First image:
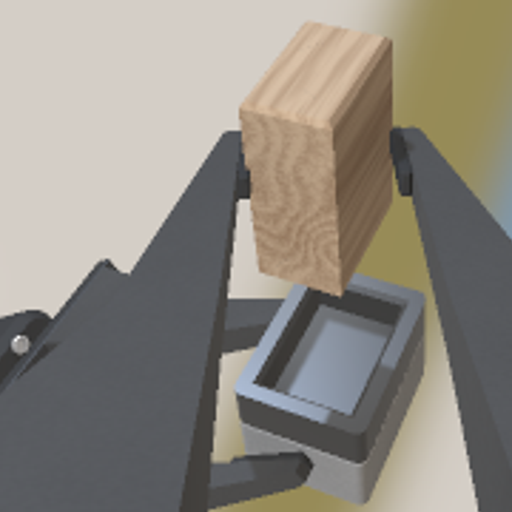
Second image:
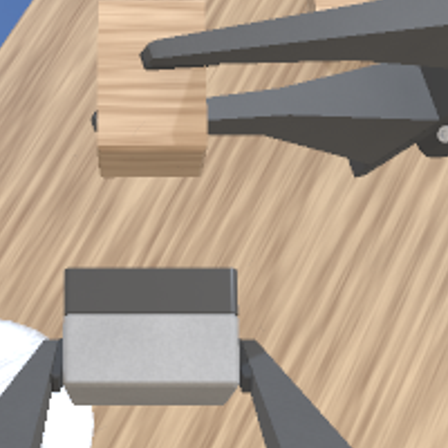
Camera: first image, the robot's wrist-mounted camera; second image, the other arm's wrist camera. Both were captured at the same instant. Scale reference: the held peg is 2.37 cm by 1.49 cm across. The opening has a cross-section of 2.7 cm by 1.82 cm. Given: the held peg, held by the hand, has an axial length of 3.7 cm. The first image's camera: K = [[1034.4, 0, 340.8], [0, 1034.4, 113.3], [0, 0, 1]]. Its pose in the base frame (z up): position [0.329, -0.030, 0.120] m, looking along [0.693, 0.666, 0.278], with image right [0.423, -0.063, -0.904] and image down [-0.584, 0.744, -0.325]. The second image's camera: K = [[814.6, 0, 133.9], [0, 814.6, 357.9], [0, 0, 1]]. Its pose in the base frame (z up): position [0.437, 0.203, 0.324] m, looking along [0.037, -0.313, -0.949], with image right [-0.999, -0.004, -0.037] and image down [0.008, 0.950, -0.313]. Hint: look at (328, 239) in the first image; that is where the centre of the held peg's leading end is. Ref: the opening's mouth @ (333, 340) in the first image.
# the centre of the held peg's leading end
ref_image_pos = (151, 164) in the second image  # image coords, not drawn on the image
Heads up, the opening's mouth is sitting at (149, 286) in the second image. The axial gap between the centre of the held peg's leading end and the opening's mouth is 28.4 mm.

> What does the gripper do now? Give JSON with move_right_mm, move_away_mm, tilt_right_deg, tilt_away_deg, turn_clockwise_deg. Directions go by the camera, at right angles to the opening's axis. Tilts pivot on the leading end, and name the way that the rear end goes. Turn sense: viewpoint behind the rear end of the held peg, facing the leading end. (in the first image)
{"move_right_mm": -0.2, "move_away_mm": 0.7, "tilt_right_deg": 0, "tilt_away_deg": 0, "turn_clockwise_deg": 0}

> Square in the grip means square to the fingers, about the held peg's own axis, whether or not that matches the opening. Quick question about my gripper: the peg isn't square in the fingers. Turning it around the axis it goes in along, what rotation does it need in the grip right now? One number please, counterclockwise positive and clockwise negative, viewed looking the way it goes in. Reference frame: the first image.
25°
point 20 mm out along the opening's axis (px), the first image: (329, 269)
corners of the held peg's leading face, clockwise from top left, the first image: (319, 188), (386, 206), (338, 295), (266, 273)
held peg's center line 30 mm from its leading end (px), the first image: (320, 103)
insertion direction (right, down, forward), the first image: [0.04, 0.77, 0.63]
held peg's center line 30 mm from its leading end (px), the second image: (150, 44)
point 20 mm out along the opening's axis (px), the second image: (149, 199)
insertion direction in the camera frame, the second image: [0.00, 0.98, -0.21]
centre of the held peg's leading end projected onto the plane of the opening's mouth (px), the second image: (152, 287)
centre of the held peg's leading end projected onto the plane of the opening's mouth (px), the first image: (335, 343)

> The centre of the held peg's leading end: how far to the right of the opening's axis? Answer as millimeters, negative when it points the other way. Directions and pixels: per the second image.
0.5
